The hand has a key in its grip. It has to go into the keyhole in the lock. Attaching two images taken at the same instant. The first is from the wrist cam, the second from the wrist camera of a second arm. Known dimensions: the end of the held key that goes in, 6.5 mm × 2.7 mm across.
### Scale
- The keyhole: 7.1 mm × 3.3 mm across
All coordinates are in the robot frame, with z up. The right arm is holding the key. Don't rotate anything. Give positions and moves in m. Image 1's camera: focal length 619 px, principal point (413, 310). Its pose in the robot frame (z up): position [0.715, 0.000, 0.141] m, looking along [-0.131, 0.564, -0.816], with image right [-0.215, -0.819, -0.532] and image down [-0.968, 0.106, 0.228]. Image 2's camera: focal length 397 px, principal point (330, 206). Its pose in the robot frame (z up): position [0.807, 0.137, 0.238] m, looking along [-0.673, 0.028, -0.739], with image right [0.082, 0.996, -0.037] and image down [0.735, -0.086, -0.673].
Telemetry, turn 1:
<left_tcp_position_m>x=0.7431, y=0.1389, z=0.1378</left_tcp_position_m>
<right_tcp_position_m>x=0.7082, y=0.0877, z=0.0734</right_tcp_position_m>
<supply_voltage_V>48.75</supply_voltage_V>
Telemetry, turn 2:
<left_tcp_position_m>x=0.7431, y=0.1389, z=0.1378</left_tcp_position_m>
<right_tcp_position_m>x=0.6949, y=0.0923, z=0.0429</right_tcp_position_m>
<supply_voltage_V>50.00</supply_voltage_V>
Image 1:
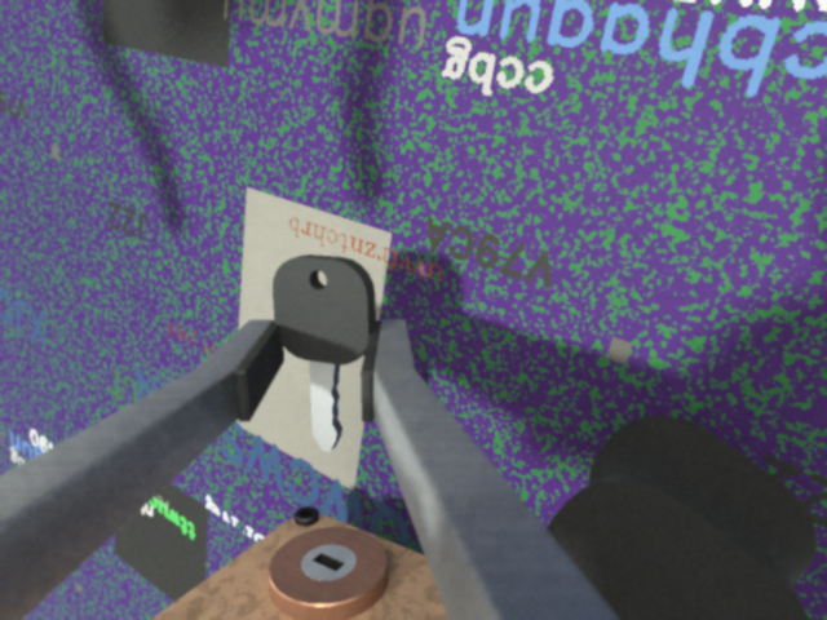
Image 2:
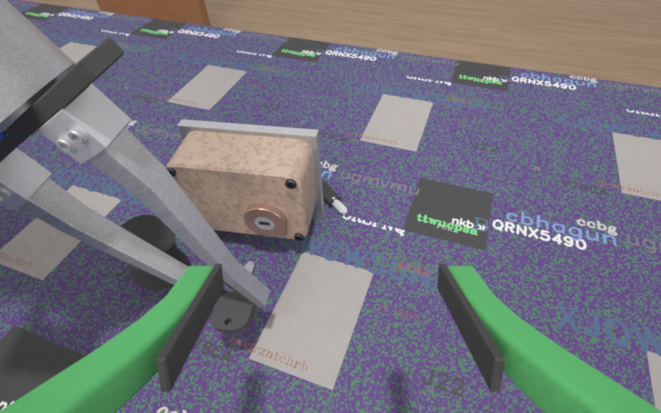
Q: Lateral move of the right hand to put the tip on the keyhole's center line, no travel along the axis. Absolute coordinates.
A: x=0.6949, y=0.0923, z=0.0448
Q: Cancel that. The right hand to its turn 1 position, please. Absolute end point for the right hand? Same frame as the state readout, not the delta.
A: x=0.7082, y=0.0877, z=0.0734
